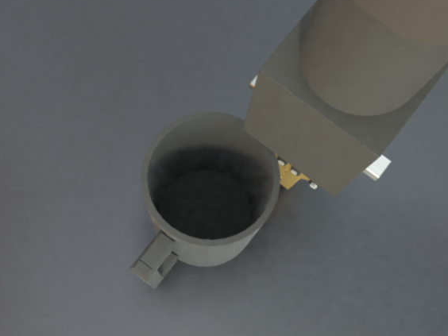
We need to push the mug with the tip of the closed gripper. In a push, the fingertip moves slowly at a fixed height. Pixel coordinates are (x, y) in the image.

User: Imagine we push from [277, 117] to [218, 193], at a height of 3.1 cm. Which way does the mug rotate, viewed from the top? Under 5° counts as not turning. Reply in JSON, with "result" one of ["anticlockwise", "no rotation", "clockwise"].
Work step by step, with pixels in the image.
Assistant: In the image, it goes mostly down.
The center of mass is at [200, 209].
The push's line passes through the center of mass.
Pushing down, through the center of mass, slides it with almost no turn.
Answer: {"result": "no rotation"}
